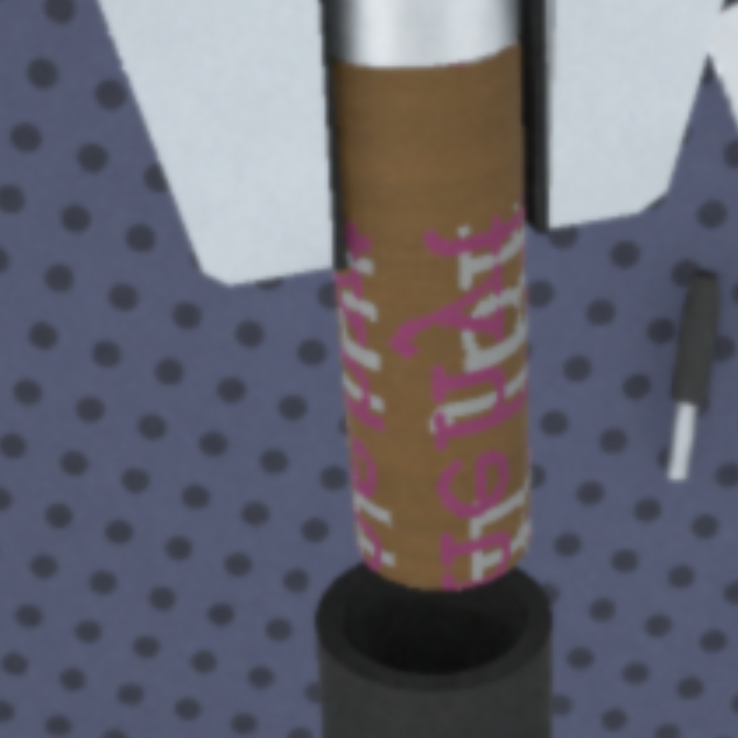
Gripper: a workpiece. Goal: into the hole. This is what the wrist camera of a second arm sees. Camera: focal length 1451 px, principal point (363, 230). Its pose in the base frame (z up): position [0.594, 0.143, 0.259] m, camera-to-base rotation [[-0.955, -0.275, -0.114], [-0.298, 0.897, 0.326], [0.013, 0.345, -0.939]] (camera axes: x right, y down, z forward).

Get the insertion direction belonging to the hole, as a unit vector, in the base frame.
[-0.34, 0.94, -0.02]
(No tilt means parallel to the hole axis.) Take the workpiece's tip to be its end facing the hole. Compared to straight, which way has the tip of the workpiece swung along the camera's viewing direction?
Away from the camera
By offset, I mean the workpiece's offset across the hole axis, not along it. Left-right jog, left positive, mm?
0.7 mm
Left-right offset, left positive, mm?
-0.7 mm
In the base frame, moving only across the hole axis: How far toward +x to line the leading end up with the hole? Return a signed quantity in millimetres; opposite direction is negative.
0.7
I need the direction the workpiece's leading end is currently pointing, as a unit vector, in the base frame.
[-0.36, 0.93, -0.08]
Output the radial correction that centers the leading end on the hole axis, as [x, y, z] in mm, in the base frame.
[0.7, 0.2, -0.3]
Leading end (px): (443, 538)
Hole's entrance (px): (433, 613)
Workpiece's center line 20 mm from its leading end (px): (427, 240)
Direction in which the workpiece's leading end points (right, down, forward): [0.07, 0.91, 0.42]
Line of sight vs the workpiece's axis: 53 deg
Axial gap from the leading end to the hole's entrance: 5.6 mm
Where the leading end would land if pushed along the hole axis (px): (445, 616)
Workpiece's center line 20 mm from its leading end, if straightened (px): (436, 231)
